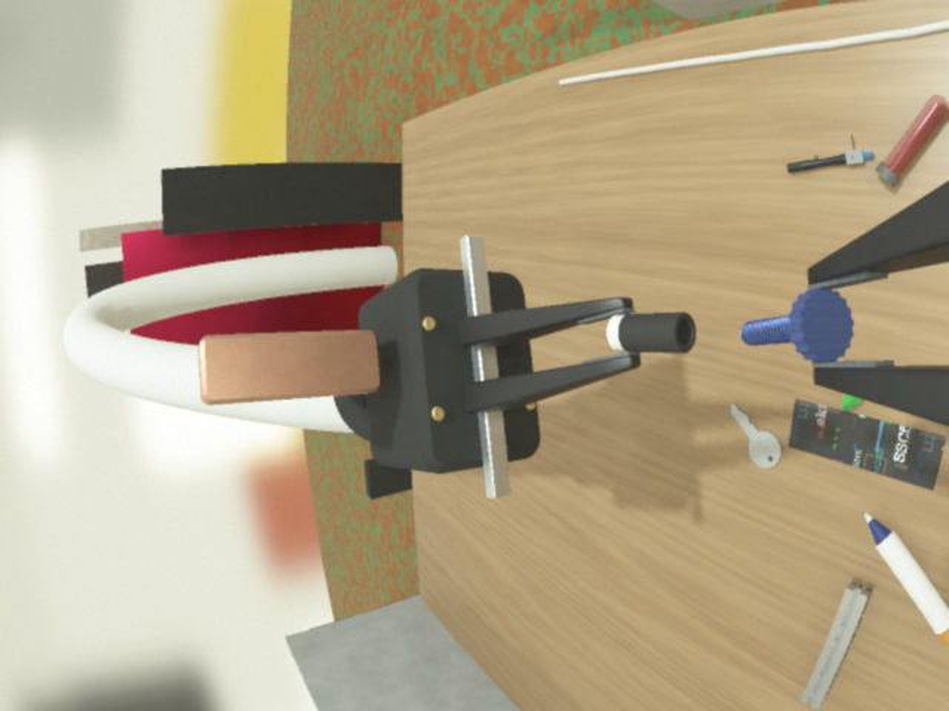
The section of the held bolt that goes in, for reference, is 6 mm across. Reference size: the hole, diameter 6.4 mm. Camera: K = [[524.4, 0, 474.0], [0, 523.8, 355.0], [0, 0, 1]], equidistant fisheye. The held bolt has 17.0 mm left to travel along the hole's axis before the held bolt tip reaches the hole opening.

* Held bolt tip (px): (750,333)
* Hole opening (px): (685,332)
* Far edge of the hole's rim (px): (692,332)
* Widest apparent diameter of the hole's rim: 25 px
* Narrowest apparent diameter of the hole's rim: 14 px
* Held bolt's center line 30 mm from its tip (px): (827,324)
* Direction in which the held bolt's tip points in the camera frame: [-0.03, 0.02, 1.00]
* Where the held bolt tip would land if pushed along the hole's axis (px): (694,333)

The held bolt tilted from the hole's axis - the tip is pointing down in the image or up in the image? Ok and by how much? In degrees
Down, 3.5 deg

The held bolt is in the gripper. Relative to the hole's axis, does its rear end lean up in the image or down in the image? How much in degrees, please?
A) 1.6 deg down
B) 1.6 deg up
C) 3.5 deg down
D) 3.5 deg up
D

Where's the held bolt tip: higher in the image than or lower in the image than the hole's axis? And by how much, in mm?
0 mm

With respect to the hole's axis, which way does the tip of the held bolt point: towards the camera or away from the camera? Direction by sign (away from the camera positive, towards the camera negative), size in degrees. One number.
30.1

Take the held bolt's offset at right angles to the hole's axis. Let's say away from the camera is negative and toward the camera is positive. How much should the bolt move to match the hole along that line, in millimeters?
+4 mm

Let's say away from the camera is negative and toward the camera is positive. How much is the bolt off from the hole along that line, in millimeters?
-4 mm
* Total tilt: 30.2 deg
